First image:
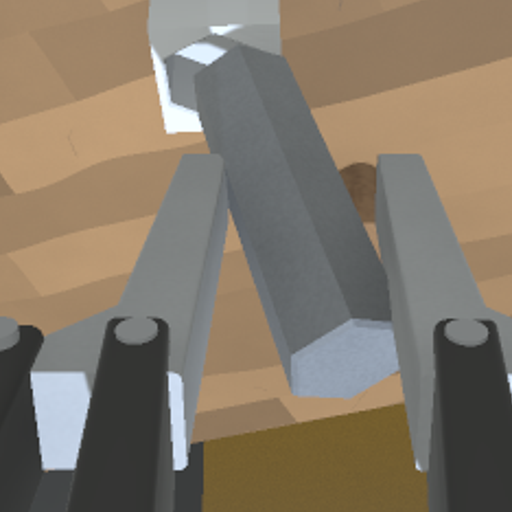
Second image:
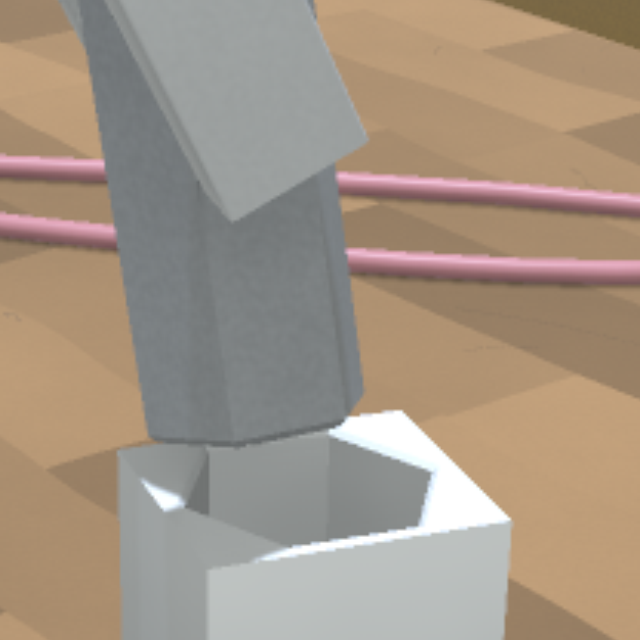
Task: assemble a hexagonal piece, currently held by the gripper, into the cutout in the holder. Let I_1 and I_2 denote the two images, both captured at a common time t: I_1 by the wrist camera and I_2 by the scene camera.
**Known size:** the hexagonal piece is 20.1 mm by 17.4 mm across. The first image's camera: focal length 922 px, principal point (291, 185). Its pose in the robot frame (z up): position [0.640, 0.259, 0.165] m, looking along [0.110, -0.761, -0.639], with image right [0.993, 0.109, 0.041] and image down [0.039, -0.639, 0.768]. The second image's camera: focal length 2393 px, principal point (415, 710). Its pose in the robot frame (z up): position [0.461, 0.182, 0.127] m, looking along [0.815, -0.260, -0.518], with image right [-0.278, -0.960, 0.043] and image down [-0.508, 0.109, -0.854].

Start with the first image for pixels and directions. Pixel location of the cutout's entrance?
(219, 81)
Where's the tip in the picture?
(240, 84)
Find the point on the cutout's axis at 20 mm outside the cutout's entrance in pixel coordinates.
(218, 159)
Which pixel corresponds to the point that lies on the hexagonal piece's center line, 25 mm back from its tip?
(276, 176)
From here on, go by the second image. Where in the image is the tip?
(259, 422)
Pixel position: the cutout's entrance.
(310, 484)
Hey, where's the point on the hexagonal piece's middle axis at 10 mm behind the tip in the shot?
(242, 309)
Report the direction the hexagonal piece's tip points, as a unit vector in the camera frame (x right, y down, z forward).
[0.12, 0.94, 0.33]
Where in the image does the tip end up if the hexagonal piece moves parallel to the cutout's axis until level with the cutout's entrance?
(258, 470)
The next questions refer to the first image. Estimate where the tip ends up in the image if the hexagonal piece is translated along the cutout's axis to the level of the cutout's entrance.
(240, 67)
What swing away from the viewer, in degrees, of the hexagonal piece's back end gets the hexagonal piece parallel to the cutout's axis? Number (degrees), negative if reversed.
+5
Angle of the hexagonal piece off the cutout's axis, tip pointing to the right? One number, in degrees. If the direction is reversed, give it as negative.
-14
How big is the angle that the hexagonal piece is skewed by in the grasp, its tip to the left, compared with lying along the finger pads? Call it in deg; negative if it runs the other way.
+17
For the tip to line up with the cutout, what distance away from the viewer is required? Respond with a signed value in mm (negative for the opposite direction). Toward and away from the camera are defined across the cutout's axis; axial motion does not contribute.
+4
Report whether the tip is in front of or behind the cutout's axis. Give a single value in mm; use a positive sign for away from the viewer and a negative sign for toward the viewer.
-4
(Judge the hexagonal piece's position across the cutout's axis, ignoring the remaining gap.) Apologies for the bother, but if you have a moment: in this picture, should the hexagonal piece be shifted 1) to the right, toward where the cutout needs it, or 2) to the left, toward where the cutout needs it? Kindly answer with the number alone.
2
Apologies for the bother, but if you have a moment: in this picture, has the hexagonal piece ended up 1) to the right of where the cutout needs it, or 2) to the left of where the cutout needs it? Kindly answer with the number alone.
1
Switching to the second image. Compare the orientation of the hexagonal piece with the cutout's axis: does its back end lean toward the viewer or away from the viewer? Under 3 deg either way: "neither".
Away
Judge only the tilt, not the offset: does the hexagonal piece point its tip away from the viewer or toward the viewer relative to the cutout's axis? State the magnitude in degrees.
12 deg toward
